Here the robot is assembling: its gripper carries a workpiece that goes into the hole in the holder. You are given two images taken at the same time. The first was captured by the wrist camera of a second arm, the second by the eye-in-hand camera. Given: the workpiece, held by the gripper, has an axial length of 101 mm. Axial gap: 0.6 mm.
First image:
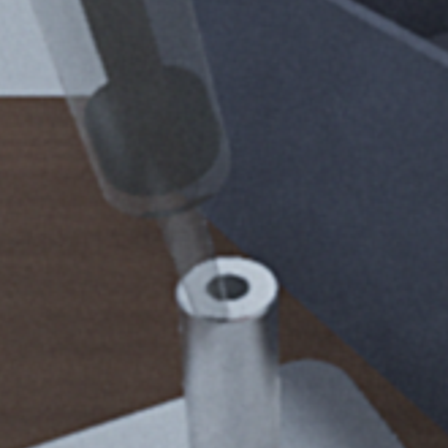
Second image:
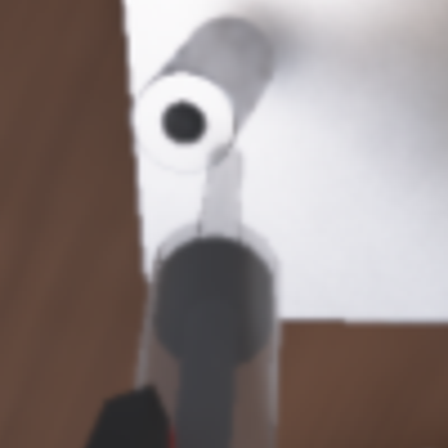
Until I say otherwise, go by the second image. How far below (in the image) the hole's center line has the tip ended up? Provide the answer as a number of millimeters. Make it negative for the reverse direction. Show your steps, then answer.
Tip at (226, 157), hole at (183, 123)
Gap along the axis ≈ 0.6 mm
Pushed straight in, it lands at (227, 156)
Its miss has a component of 30.8 px toward the bottom of the picture
Scale that way ≈ 8.68 px/mm
Offset = 30.8 / 8.68 = 3.5 mm
So: 3.5
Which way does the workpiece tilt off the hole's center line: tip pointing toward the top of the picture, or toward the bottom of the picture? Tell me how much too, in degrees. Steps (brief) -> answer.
Tip at (226, 157)
50 mm back along its center line: (201, 444)
If it were straight, that would be at (121, 329)
The difference has a component of 116.9 px toward the bottom of the picture
At about 10.83 px/mm, that's 116.9 / 10.83 = 10.8 mm
Its back end leans asin(10.8 / 50) = 12° that way, so its tip points toward the top of the picture
So: Up, 12 degrees
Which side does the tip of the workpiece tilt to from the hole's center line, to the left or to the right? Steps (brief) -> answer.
Tip at (226, 157)
50 mm back along its center line: (201, 444)
If it were straight, that would be at (121, 329)
The difference has a component of 75.9 px to the right
At about 11.49 px/mm, that's 75.9 / 11.49 = 6.6 mm
Its back end leans asin(6.6 / 50) = 8° that way, so its tip points to the left
So: Left
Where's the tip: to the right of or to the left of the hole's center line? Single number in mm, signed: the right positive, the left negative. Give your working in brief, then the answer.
Tip at (226, 157), hole at (183, 123)
Gap along the axis ≈ 0.6 mm
Pushed straight in, it lands at (227, 156)
Its miss has a component of 43.4 px to the right
Scale that way ≈ 8.91 px/mm
Offset = 43.4 / 8.91 = 4.9 mm
So: 4.9
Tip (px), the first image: (212, 315)
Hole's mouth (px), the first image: (228, 287)
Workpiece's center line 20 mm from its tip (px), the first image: (173, 191)
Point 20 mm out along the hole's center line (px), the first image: (222, 139)
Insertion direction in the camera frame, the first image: [0.00, 0.81, 0.58]
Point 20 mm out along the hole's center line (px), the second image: (144, 177)
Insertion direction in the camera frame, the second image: [0.20, -0.25, 0.95]
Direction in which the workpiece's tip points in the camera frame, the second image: [0.06, -0.46, 0.89]
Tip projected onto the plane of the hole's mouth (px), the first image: (213, 319)
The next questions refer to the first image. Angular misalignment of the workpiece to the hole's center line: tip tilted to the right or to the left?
Right
